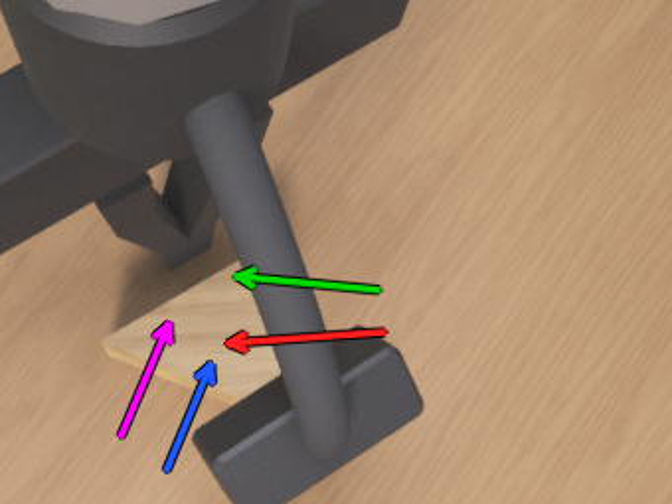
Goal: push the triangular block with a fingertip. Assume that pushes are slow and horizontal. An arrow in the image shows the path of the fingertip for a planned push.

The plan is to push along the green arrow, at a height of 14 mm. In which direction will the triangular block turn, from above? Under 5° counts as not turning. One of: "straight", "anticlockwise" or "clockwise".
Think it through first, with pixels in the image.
The push goes from (378, 290) to (237, 276).
In the image, it goes mostly left.
The center of mass is at (219, 340).
The push's line passes above the center of mass.
Pushing left, above the center of mass, turns it counterclockwise.
Answer: anticlockwise
